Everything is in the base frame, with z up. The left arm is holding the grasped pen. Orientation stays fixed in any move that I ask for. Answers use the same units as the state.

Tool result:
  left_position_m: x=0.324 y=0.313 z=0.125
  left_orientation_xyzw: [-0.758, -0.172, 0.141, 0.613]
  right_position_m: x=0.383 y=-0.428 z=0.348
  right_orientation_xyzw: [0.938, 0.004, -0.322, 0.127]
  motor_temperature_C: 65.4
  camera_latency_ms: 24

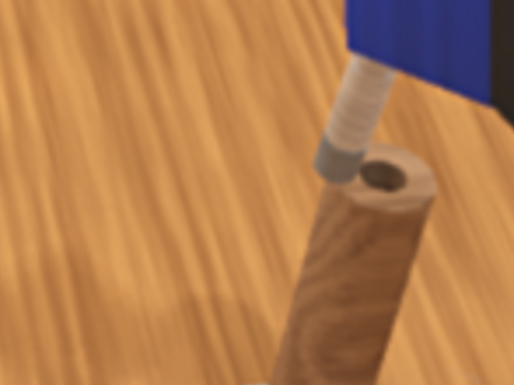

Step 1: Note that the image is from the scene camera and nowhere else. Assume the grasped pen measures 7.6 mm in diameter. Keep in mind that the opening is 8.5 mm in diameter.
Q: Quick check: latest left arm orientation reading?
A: [-0.758, -0.172, 0.141, 0.613]
